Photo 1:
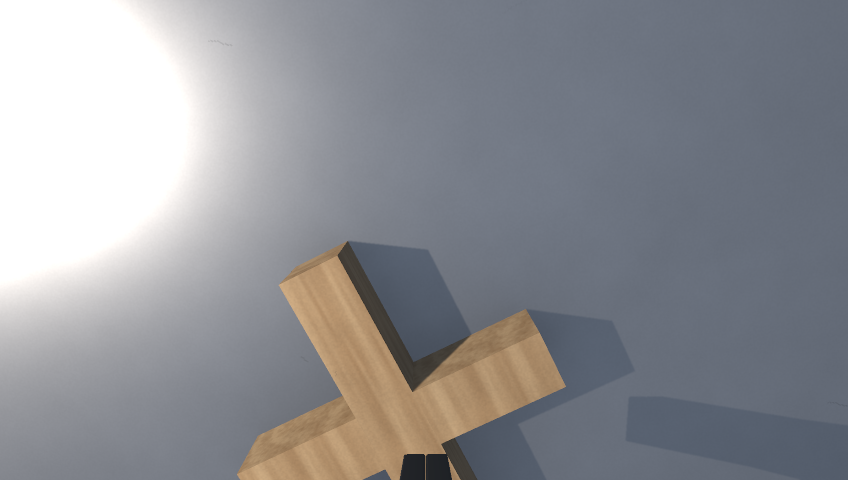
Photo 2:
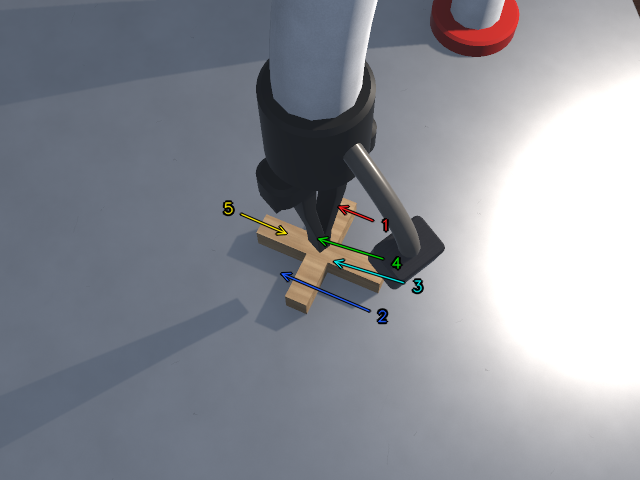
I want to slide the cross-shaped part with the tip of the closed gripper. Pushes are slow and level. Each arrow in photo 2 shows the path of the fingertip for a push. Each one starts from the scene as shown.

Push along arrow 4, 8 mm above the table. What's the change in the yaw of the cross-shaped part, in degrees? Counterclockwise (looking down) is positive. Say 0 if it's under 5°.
17

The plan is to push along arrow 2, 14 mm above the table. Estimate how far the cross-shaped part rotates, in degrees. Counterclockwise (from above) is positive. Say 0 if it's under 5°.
-37
